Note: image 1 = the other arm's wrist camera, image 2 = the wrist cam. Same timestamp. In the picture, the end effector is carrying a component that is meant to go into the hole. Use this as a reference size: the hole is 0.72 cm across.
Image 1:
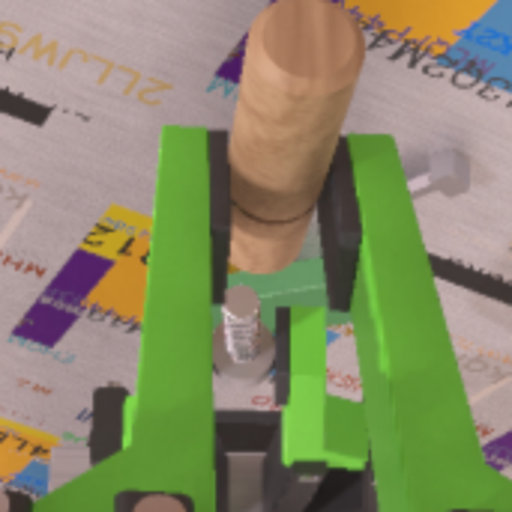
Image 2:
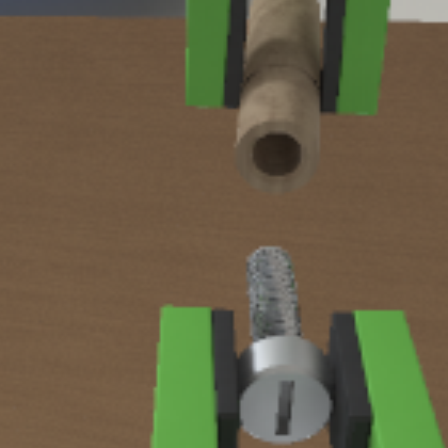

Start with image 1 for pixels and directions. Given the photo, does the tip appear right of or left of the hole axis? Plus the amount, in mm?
0.2 mm left

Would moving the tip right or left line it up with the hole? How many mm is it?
0.2 mm right
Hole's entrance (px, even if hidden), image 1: [259, 232]
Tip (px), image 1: [241, 301]
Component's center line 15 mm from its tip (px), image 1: [241, 332]
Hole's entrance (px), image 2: [276, 157]
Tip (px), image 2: [269, 264]
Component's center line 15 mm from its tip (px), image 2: [276, 334]
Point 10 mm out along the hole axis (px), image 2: [275, 192]
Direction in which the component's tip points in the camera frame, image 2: [0.06, -0.59, 0.80]
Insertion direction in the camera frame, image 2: [0.15, -0.59, 0.79]
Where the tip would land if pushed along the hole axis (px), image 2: [275, 157]
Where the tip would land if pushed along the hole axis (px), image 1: [258, 232]

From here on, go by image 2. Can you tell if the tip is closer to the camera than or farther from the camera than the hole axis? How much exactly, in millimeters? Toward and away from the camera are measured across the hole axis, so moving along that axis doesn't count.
0.0 mm
